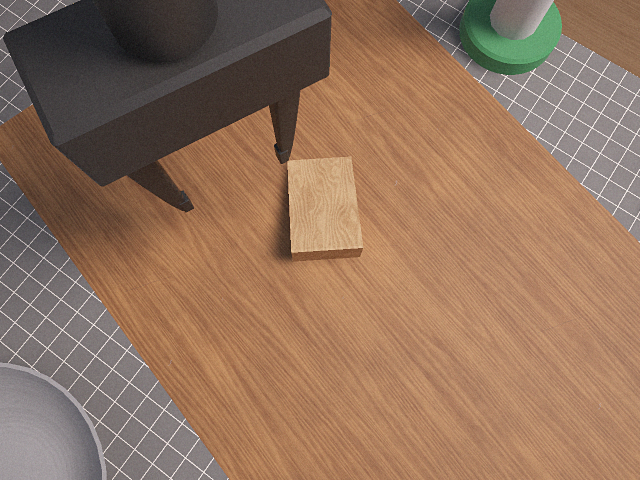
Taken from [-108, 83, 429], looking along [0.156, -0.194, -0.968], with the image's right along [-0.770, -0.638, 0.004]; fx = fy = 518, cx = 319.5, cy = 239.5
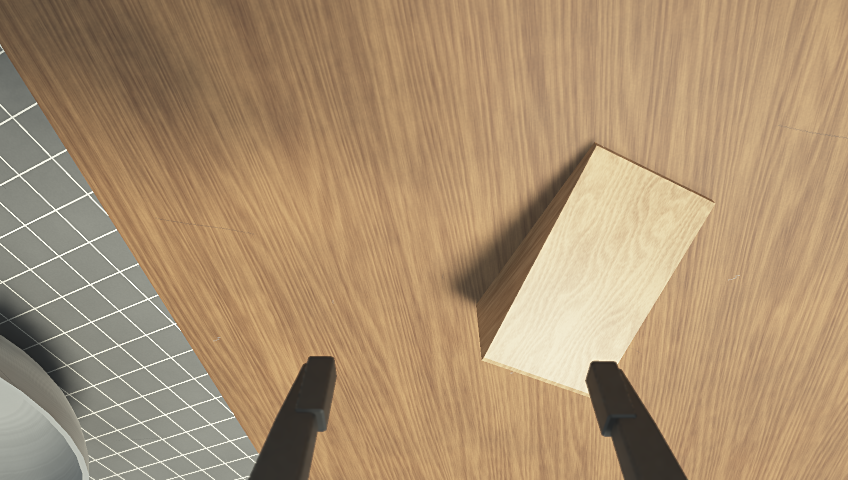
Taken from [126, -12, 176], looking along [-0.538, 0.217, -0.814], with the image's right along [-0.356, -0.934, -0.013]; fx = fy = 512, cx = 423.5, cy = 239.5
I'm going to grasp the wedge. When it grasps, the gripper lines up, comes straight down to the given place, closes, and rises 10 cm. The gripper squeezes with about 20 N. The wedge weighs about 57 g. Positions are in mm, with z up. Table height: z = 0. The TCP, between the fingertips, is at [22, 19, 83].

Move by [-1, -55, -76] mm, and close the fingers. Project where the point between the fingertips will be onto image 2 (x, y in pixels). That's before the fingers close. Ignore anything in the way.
[594, 174]

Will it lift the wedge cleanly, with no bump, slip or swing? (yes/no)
no

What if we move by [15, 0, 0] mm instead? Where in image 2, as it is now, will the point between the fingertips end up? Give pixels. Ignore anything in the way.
[443, 331]

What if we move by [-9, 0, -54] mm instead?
[462, 268]
